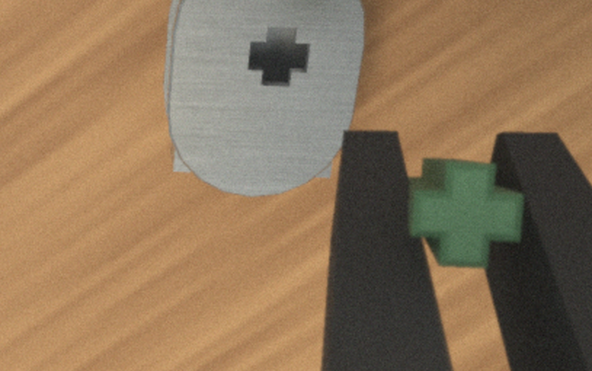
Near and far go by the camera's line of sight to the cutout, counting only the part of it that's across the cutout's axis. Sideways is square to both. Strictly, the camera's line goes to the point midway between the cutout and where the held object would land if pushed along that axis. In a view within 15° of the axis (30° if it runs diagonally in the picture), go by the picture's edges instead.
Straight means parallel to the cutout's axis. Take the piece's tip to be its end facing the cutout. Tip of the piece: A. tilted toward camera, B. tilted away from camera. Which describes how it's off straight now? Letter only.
B
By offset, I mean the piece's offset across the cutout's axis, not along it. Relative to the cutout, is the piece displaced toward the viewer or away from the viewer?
Away from the viewer
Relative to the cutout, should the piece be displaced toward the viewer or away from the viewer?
Toward the viewer
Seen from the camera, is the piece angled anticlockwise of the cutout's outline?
Yes
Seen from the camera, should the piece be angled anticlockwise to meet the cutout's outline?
No
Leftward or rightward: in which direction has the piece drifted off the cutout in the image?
Rightward
